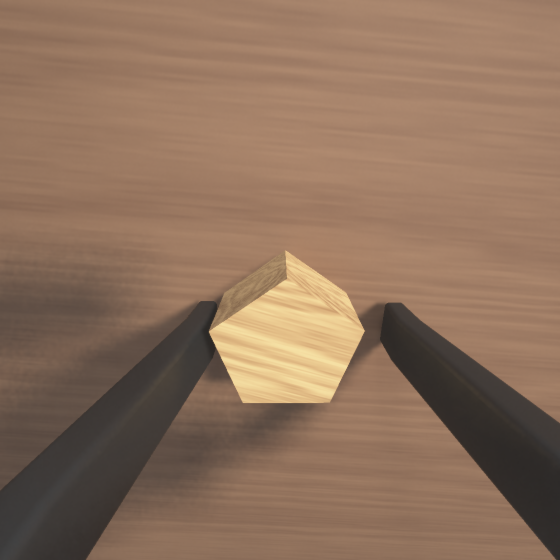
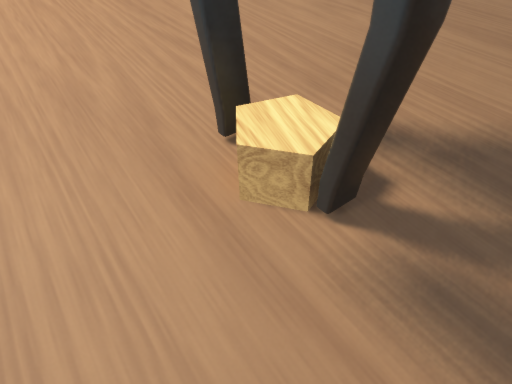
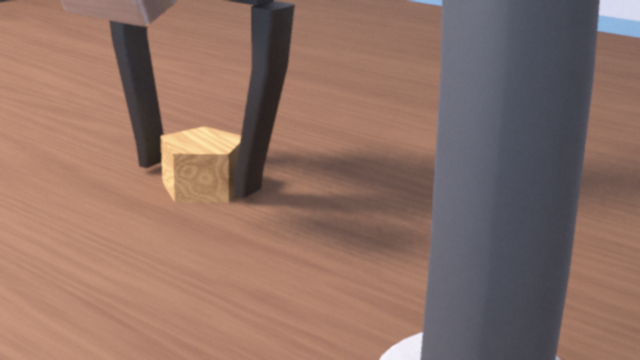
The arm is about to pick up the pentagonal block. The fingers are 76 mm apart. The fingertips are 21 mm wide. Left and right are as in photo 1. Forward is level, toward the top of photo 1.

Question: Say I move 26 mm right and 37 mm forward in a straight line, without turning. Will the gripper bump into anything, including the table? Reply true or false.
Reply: true
